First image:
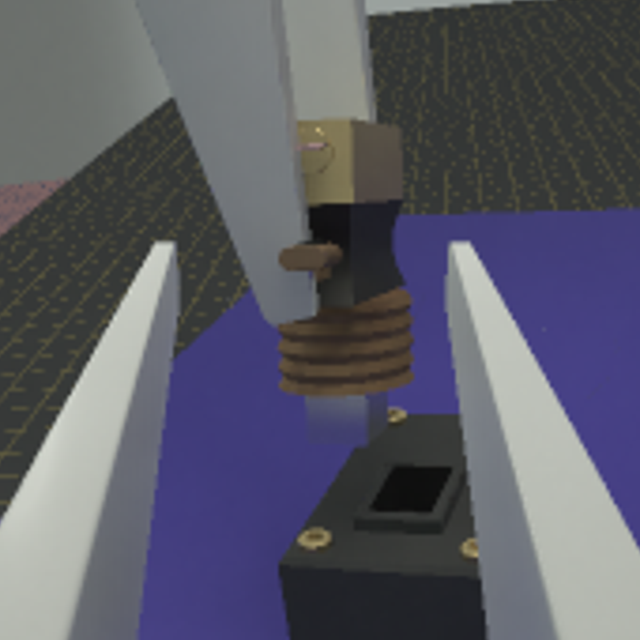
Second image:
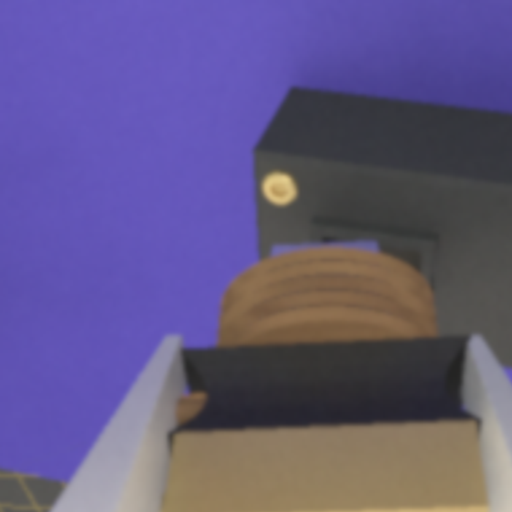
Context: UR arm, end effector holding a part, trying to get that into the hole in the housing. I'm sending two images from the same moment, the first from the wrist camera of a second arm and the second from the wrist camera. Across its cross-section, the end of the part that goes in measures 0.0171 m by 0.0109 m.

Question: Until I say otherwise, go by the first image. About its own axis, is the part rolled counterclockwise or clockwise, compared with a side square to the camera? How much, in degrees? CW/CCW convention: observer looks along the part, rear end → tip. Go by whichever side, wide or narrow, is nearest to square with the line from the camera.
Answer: clockwise, 15°
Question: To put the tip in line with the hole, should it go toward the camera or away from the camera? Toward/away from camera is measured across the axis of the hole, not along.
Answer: away
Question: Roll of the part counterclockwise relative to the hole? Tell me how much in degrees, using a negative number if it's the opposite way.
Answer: +4
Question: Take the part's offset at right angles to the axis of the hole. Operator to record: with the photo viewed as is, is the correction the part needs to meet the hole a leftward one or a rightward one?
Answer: Rightward
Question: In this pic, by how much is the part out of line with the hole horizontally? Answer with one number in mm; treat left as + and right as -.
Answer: +10.4 mm
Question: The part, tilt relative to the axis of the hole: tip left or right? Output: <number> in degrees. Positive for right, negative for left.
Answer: -5
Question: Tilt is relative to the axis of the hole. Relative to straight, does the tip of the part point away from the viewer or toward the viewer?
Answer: toward
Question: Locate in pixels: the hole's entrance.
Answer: [412, 488]
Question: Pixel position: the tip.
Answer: [349, 435]
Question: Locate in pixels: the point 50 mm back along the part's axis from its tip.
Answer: [341, 158]
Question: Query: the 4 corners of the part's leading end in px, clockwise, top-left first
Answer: [309, 444], [333, 426], [387, 427], [366, 445]
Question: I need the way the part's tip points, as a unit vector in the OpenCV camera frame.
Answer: [0.03, 1.00, 0.06]
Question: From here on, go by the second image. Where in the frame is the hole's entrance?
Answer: [370, 271]
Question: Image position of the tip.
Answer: [326, 268]
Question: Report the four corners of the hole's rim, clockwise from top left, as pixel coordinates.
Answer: [321, 236], [422, 251], [417, 305], [321, 289]
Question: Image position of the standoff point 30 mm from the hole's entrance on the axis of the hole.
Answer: [330, 382]
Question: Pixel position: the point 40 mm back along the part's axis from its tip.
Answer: [327, 450]
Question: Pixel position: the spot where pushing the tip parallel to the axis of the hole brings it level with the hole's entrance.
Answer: [344, 224]
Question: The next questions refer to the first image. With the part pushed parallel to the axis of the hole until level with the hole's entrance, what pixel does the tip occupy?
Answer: [357, 498]
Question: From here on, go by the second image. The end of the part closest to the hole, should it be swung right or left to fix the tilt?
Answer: It should be swung right.
